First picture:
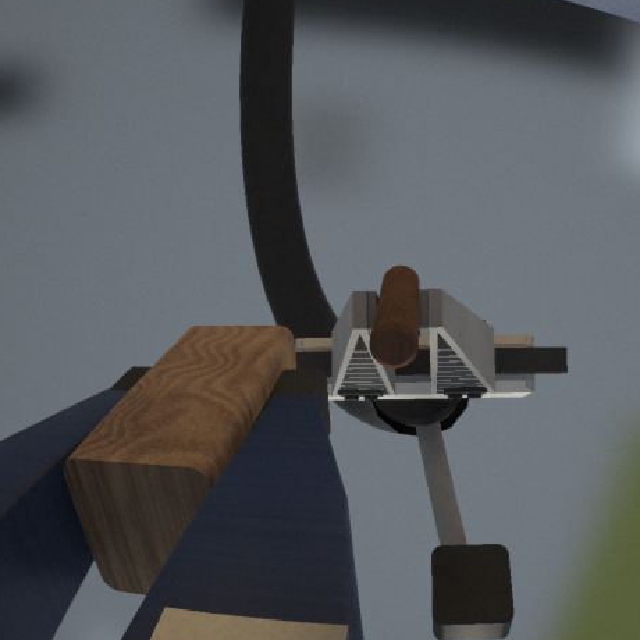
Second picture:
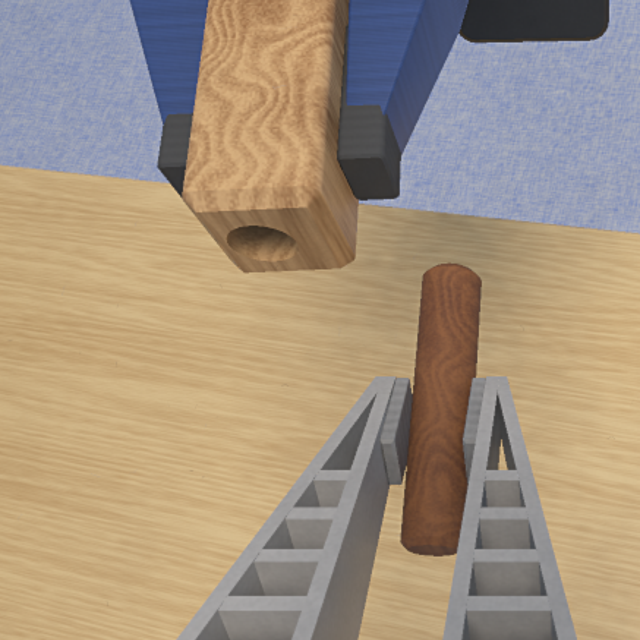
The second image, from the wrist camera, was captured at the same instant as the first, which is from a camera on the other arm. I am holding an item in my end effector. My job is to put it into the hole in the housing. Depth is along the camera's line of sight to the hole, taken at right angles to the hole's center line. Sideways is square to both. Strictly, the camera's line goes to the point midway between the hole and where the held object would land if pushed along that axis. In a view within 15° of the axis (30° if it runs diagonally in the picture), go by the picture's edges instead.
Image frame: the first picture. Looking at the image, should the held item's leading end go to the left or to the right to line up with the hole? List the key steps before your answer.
Leading end at [393, 347], hole at [238, 375]
Gap along the axis ≈ 5.2 mm
Pushed straight in, it lands at [391, 357]
Its miss has a component of 130.7 px to the right
Scale that way ≈ 4.77 px/mm
Offset = 130.7 / 4.77 = 27.4 mm
=> Left
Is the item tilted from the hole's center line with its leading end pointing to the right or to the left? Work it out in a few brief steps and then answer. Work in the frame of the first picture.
Leading end at [393, 347]
50 mm back along its center line: [401, 282]
If it were straight, that would be at [408, 279]
The difference has a component of 5.1 px to the left
At about 3.48 px/mm, that's 5.1 / 3.48 = 1.5 mm
Its rear end leans asin(1.5 / 50) = 2° that way, so its leading end points to the right
=> Right
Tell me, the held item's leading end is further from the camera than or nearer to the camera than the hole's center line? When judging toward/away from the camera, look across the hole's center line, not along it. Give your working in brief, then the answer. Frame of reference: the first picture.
The first picture: leading end at [393, 347], hole at [238, 375]
The second picture: leading end at [452, 275], hole at [262, 244]
Let g be the gap along the axis, d the offset away from the first picture's camera, and s the offset to the right in the first picture
s ≈ 27.4 mm
In the first picture it looks 23.5 mm out along the axis: 0.52 g - 0.84 d + 0.16 s = 23.5
In the second picture it looks 0.4 mm out along the axis: 0.87 g - 0.32 d - 0.38 s = 0.4
Solving: g = 5.3 mm, d = -19.5 mm
=> Nearer
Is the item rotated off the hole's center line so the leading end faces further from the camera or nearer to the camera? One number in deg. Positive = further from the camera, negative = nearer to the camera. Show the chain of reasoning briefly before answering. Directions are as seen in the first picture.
Leading end at [393, 347]
50 mm back along its center line: [401, 282]
If it were straight, that would be at [408, 279]
The difference has a component of 6.6 px further from the camera
At about 3.34 px/mm, that's 6.6 / 3.34 = 2.0 mm
Its rear end leans asin(2.0 / 50) = 2° that way, so its leading end points nearer to the camera
=> -2
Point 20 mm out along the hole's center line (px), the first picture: [263, 339]
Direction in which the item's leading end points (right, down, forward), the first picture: [0.02, 0.42, -0.91]
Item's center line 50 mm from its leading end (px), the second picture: [433, 546]
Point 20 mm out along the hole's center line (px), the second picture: [252, 346]
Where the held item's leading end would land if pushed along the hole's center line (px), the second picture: [453, 249]
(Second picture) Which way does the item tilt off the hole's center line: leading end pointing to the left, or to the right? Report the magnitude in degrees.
Right, 3°
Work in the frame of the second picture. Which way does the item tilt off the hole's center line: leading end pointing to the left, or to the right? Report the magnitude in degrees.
Right, 3°
